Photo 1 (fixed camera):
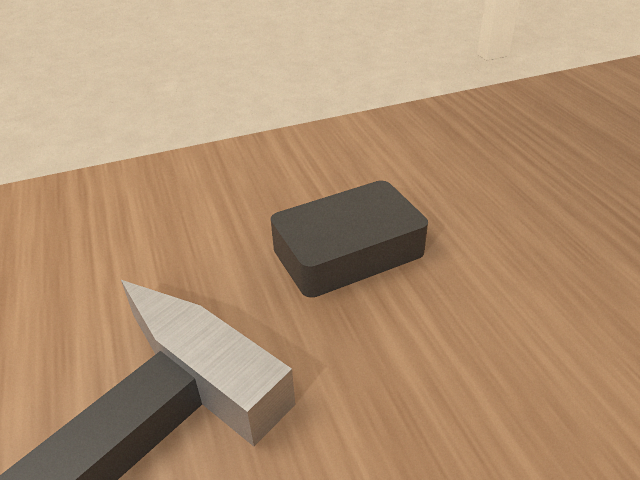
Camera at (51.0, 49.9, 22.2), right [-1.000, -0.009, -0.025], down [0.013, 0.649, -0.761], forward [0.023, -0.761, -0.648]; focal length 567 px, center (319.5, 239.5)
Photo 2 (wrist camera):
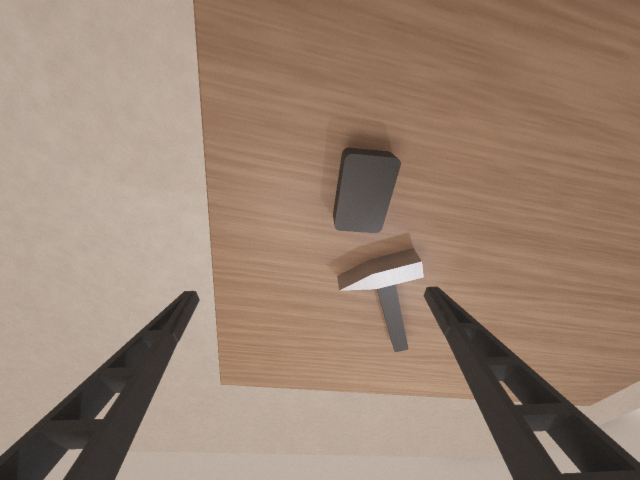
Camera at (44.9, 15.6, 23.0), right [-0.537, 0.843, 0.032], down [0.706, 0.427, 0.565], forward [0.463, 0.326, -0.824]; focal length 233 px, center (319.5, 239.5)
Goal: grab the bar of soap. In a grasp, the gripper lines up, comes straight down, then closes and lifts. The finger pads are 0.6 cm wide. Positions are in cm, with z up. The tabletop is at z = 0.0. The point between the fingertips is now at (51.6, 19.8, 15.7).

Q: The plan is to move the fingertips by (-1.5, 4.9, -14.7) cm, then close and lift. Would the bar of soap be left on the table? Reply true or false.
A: false

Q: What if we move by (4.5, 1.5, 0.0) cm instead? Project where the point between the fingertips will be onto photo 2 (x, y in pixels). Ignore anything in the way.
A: (294, 350)

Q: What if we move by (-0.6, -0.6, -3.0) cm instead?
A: (309, 239)

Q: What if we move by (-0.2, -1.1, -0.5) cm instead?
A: (295, 273)

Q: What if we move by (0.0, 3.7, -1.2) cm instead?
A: (371, 301)
